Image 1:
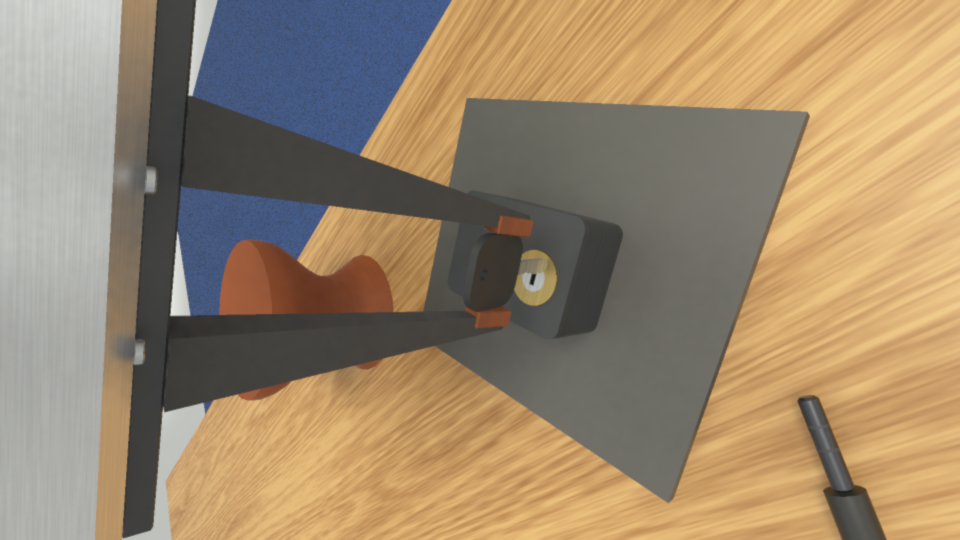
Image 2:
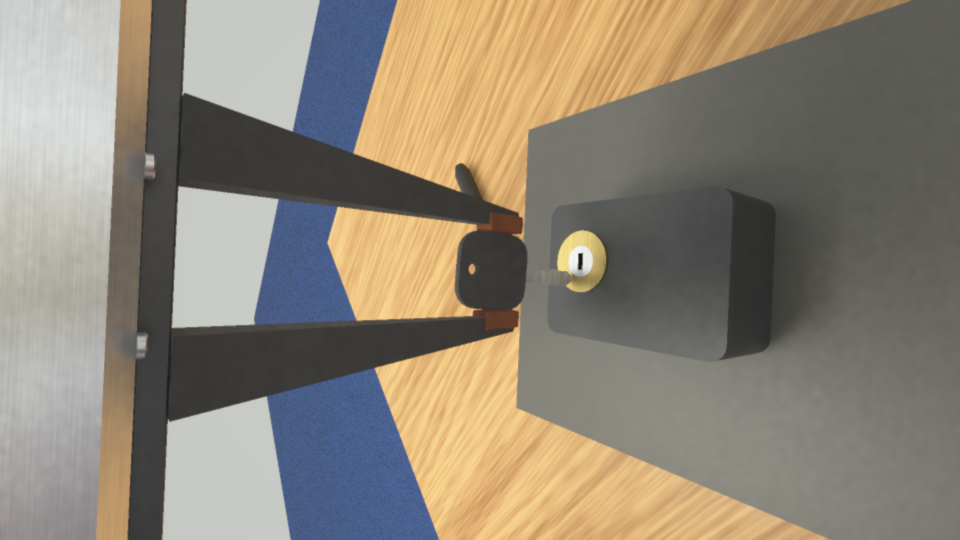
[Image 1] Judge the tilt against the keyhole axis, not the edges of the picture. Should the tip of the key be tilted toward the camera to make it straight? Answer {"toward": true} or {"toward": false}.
{"toward": true}
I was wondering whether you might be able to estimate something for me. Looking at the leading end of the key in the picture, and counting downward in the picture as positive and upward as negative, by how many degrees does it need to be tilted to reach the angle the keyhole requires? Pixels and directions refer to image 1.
+5°
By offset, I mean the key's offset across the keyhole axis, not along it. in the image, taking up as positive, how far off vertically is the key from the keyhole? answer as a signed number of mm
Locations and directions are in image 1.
+5 mm
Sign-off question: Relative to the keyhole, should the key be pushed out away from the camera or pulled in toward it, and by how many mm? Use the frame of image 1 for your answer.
Out away from the camera, 6 mm
